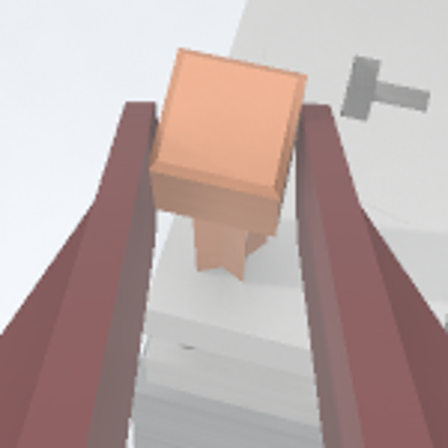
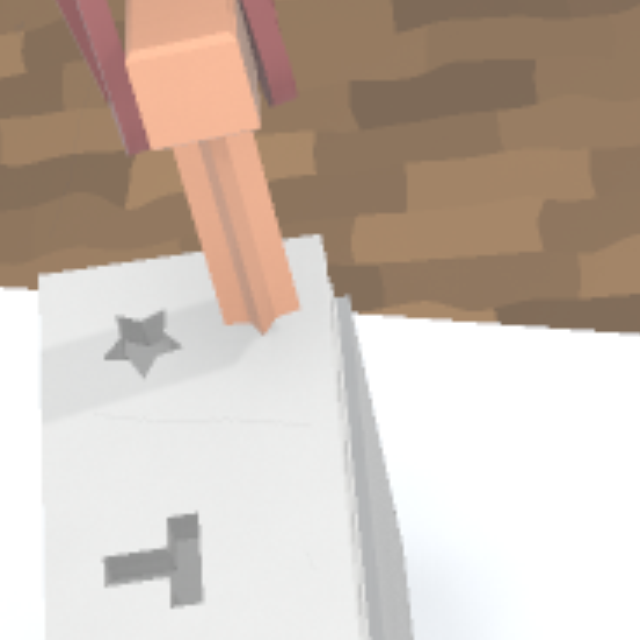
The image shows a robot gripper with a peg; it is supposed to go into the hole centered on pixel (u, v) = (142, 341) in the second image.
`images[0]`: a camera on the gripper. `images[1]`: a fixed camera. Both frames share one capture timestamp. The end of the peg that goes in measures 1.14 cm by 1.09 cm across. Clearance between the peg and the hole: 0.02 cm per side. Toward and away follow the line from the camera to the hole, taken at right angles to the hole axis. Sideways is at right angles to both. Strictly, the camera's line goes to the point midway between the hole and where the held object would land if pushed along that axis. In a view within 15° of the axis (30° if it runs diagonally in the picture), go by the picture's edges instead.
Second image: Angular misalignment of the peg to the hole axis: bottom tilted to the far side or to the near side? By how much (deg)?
Near side, 18°

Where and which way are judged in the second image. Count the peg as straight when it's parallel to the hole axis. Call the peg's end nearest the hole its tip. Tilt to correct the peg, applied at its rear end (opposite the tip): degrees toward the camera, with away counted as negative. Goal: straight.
18°

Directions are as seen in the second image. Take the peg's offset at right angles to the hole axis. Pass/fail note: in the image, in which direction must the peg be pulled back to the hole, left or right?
Left

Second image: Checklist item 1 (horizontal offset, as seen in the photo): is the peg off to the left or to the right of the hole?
Right
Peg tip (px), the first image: (227, 245)
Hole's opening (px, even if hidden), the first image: (347, 272)
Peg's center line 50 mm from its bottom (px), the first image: (228, 134)
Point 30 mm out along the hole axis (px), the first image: (367, 151)
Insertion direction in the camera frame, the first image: [0.00, 0.70, 0.72]
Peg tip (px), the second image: (262, 308)
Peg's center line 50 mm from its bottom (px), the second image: (186, 42)
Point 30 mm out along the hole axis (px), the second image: (105, 235)
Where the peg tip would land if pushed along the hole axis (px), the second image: (264, 314)
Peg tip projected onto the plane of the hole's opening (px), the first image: (226, 252)

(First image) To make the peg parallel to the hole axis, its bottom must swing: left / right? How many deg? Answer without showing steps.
Right, 1°

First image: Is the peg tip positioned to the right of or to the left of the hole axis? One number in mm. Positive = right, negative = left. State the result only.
-18

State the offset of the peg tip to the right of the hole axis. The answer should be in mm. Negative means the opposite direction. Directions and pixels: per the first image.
-18
